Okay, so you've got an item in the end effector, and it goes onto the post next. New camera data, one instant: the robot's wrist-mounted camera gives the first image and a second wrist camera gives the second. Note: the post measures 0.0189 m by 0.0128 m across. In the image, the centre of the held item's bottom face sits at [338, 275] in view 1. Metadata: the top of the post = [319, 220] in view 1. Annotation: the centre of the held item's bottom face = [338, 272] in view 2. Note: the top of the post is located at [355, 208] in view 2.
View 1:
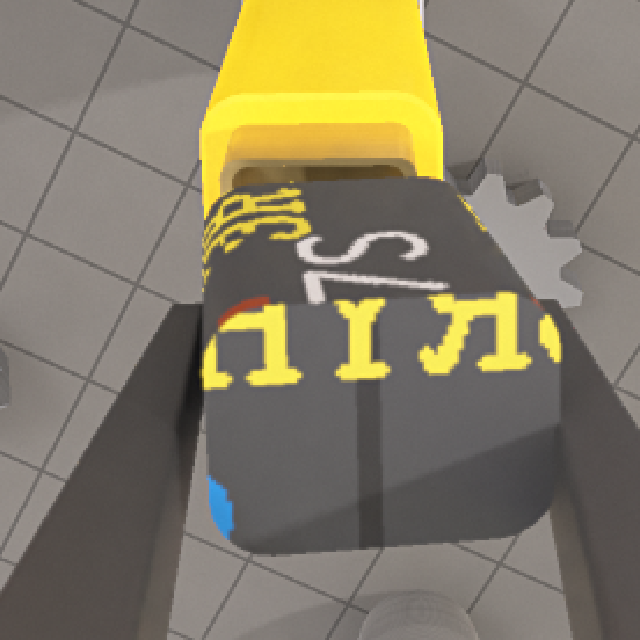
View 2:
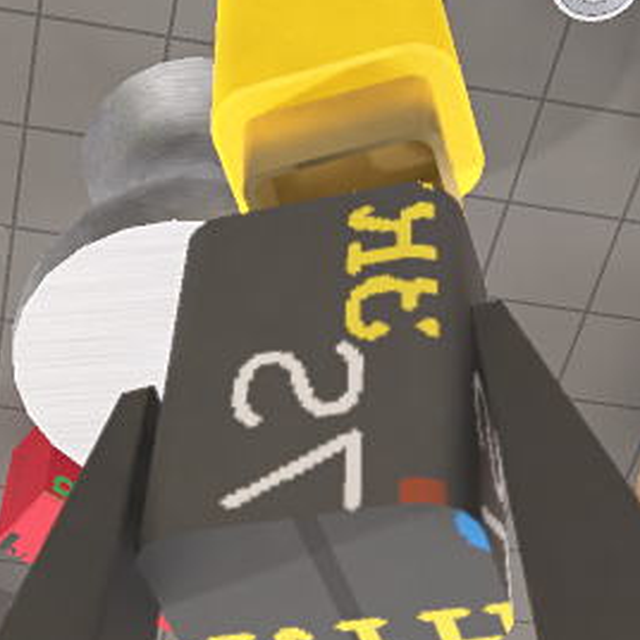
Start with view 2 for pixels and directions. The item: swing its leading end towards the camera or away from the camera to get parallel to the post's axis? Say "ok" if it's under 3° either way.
Away

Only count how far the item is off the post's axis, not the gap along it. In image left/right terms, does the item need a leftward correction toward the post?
No

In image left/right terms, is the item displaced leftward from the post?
Yes

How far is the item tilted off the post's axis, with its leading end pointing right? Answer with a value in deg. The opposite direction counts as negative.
+5

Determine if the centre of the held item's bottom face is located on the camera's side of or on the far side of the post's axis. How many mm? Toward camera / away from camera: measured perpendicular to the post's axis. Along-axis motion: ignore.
Camera's side, 0.6 mm

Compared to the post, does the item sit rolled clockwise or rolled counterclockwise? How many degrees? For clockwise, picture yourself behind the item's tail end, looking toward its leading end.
0°
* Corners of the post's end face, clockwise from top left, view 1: [218, 159], [417, 157], [417, 280], [224, 282]
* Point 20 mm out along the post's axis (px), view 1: [313, 316]
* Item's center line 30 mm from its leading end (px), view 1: [383, 419]
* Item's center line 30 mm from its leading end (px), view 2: [326, 583]
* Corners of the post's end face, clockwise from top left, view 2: [236, 179], [439, 125], [471, 237], [277, 286]
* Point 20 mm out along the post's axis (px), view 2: [371, 350]
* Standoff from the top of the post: 10.1 mm
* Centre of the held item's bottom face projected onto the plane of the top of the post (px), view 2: [332, 206]
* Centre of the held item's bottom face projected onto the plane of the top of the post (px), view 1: [340, 229]

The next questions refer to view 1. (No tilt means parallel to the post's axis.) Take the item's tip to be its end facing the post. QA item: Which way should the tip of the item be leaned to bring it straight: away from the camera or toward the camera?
The tip should be leaned 7° toward the camera.

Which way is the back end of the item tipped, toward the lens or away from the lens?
Toward the lens

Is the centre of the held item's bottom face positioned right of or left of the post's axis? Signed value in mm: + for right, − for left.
+2.0

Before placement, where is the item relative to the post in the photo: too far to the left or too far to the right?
It's too far to the right.
